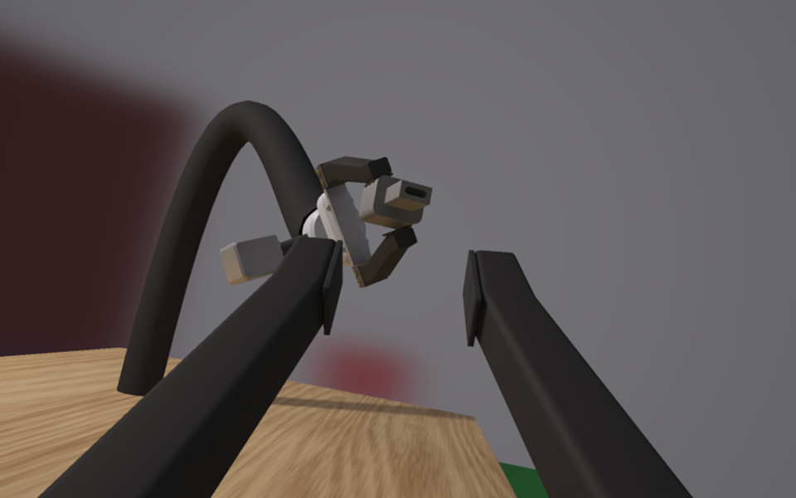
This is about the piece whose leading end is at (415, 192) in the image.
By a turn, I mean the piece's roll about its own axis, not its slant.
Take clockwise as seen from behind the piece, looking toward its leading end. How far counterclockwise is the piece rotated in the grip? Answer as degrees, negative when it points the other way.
32
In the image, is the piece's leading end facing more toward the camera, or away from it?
toward
